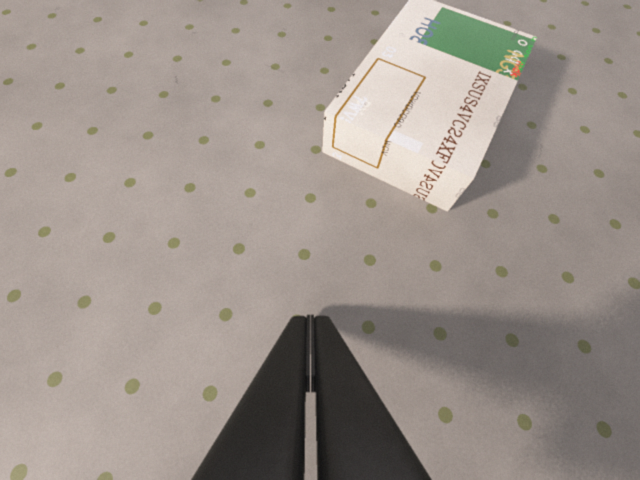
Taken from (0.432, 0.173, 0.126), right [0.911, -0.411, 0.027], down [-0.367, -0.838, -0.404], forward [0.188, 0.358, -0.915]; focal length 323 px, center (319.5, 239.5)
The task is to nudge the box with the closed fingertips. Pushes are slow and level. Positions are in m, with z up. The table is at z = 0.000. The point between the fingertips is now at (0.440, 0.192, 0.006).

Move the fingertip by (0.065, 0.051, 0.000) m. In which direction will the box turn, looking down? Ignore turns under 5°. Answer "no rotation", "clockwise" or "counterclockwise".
no rotation

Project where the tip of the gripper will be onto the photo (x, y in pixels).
(394, 159)

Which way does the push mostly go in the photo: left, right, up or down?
up

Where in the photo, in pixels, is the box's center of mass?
(429, 94)

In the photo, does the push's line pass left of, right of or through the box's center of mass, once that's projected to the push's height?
Through it
